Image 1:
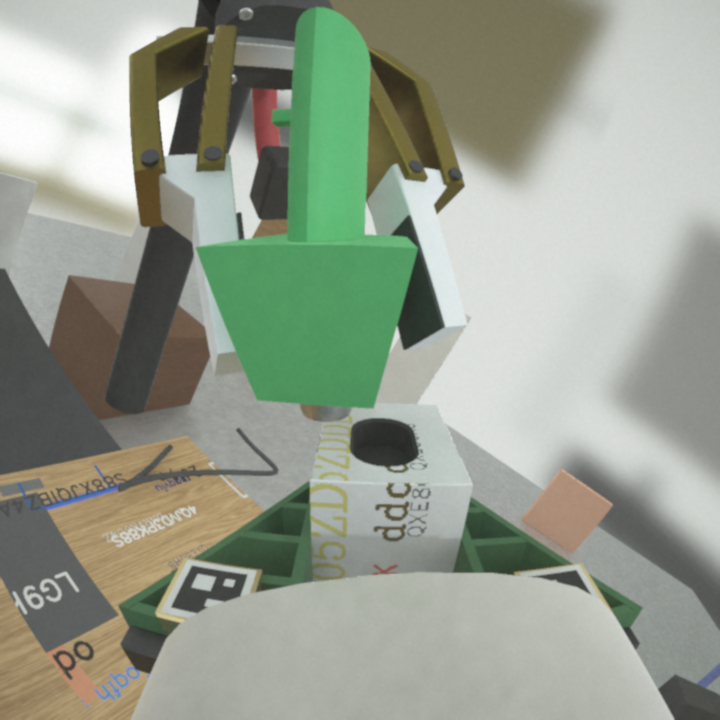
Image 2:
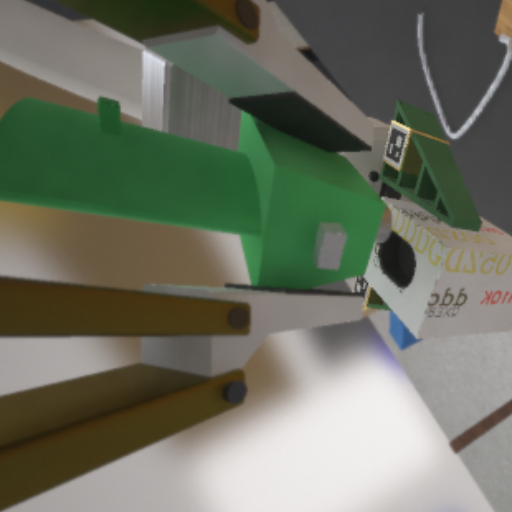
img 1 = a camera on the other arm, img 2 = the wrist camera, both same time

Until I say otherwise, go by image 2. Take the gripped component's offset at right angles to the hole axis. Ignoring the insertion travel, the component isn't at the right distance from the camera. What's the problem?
It's too close to the camera.
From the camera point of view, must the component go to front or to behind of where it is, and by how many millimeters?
To behind, 4 mm
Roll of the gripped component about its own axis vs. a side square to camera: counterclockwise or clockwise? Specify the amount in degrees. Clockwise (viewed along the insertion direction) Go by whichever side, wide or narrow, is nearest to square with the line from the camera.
20° clockwise
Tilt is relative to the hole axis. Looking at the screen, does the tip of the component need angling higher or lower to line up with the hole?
Higher
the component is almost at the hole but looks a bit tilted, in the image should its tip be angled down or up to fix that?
its tip should be angled up.
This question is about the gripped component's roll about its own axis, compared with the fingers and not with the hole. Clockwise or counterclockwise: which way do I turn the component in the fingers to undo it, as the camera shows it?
counterclockwise
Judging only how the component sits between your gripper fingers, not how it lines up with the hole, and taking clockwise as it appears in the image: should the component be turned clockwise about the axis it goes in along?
No
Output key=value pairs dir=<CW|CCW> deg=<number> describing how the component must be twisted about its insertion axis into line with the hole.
dir=CCW deg=4
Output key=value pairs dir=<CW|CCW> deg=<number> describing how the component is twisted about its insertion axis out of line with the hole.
dir=CW deg=4
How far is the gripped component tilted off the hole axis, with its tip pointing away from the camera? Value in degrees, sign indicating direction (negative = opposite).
-4
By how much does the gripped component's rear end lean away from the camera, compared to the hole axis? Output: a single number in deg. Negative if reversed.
+4
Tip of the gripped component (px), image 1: [329, 400]
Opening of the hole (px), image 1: [383, 439]
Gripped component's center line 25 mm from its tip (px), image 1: [329, 300]
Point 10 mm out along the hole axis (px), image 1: [386, 403]
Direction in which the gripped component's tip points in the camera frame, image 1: [-0.03, 0.94, 0.35]
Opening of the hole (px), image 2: [395, 258]
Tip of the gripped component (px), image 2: [379, 218]
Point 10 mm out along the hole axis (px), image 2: [371, 256]
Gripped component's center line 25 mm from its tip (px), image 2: [302, 202]
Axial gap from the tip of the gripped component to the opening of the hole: 10 mm
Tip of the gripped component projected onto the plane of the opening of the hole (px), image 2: [404, 222]
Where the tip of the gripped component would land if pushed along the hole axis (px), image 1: [329, 438]
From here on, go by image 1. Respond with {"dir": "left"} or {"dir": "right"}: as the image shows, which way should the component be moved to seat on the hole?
{"dir": "right"}
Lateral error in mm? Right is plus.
-14 mm
